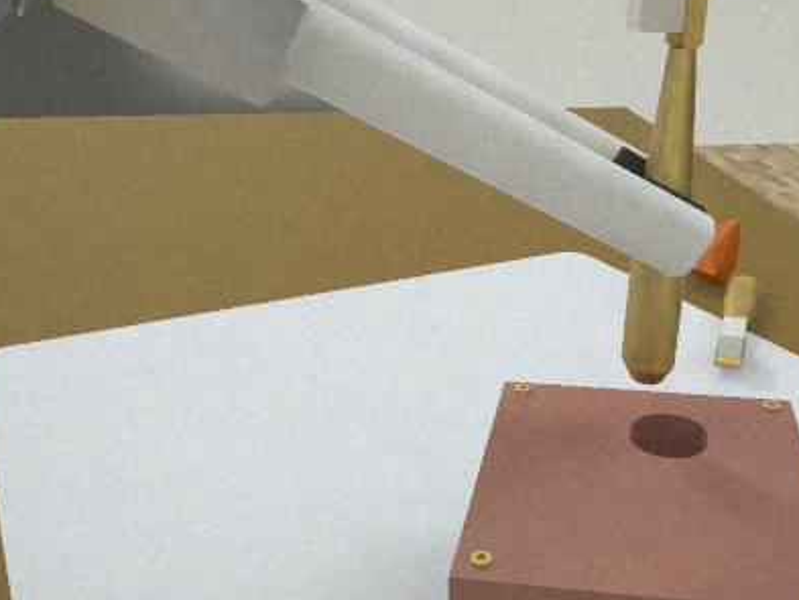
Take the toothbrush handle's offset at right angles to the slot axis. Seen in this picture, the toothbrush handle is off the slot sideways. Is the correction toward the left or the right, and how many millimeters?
Toward the right, 6.8 mm

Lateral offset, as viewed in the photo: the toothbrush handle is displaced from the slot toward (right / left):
Left

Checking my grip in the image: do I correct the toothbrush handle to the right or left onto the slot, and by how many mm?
Right, 6.8 mm

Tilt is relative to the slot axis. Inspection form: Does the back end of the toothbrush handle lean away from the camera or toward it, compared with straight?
The back end leans 3.1° away from the camera.

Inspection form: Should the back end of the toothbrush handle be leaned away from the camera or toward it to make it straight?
The back end should be leaned 3.1° toward the camera.

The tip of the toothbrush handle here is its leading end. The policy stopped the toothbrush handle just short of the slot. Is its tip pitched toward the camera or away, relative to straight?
Its tip is pitched toward the camera.

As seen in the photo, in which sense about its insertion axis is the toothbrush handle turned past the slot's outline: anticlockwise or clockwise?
anticlockwise

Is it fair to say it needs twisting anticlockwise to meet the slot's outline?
No

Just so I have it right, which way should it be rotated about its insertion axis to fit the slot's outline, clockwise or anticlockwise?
Clockwise
